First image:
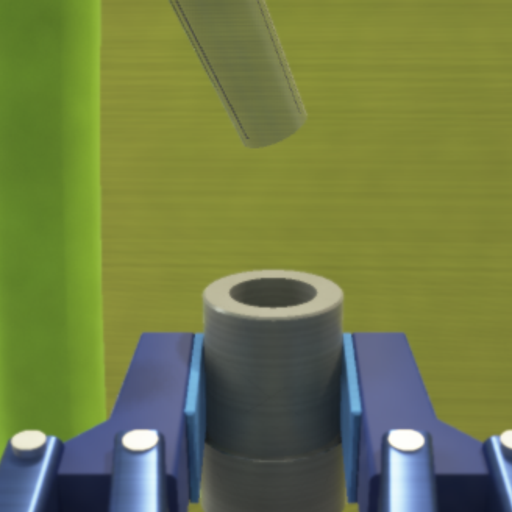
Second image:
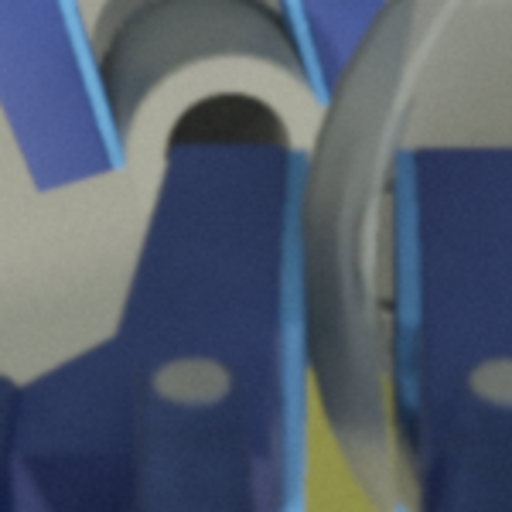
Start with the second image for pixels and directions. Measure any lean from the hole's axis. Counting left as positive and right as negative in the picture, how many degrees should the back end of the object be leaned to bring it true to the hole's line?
23°
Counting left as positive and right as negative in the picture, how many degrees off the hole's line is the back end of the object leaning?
-23°
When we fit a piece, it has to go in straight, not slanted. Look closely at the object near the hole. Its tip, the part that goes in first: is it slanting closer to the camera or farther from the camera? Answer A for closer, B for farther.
B
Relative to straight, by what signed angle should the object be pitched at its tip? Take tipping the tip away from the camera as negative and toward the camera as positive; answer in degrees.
+12°
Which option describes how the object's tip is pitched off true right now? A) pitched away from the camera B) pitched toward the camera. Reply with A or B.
A
